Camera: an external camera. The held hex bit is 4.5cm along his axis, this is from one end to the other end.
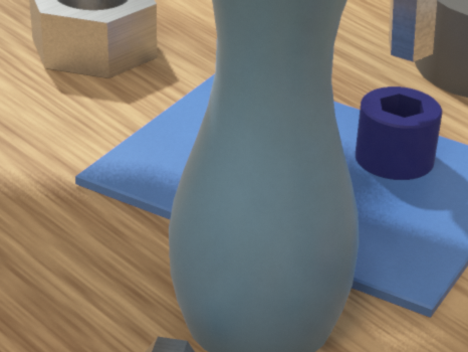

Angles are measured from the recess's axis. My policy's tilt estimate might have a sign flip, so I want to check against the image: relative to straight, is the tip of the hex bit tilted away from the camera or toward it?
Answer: The tip is tilted away from the camera.

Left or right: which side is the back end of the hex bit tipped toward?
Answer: Left

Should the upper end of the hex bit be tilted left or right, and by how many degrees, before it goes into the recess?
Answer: Right, 3 degrees

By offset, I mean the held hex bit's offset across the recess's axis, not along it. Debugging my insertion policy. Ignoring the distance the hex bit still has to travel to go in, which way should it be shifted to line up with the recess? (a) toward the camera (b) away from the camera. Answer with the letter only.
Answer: a
